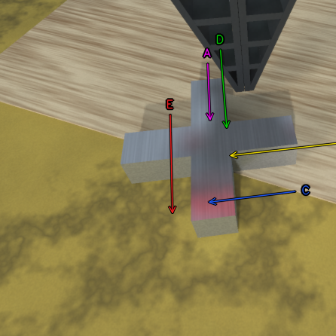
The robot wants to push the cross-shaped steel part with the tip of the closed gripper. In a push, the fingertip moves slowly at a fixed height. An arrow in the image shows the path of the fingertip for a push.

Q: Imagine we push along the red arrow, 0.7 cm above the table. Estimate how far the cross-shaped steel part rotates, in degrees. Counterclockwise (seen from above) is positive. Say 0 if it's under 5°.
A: 48
